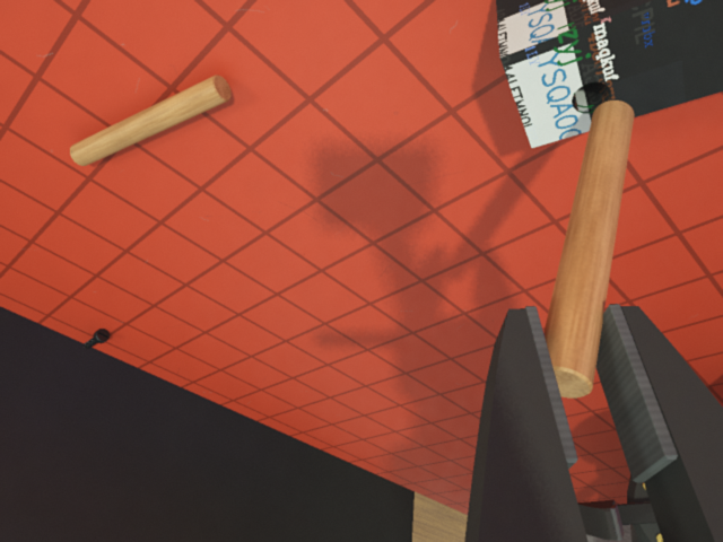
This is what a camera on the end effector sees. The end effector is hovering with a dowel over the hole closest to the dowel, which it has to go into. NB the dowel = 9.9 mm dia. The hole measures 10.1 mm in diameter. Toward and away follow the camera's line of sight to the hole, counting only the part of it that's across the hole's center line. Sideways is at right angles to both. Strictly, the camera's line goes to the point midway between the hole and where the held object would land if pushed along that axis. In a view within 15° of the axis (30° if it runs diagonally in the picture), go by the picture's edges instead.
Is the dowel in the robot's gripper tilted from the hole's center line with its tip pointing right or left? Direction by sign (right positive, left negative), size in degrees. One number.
13
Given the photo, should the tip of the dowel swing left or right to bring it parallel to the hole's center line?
Left
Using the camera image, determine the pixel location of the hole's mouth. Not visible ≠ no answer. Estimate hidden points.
(591, 98)
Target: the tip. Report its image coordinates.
(613, 116)
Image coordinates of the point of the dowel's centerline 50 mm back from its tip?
(586, 256)
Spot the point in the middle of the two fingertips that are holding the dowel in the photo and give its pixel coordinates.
(562, 321)
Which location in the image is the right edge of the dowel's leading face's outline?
(632, 112)
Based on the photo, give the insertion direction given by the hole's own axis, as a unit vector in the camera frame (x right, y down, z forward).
[0.11, -0.79, 0.60]
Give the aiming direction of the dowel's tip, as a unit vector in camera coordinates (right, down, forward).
[0.37, -0.74, 0.56]
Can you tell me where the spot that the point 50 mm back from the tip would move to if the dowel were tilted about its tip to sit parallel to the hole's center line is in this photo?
(652, 268)
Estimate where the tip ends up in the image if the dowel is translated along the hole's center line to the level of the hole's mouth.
(607, 93)
